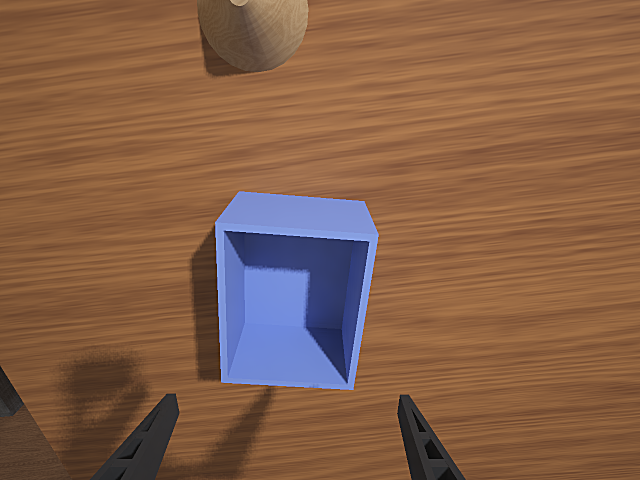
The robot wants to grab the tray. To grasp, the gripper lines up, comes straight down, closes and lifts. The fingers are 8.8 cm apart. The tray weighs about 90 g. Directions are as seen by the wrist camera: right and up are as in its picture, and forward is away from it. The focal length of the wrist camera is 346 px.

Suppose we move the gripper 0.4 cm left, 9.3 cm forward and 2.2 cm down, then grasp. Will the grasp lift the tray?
No
